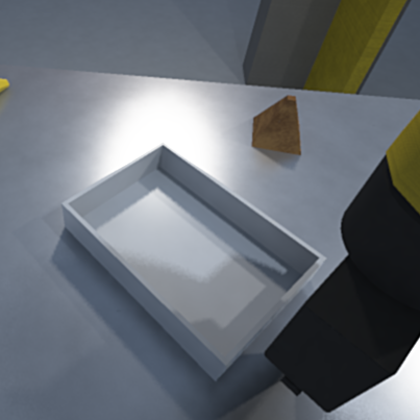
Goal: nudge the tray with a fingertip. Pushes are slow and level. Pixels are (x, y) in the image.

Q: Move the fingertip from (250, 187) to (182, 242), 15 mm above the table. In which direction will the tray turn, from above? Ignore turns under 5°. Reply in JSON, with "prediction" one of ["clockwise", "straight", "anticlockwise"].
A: {"prediction": "straight"}
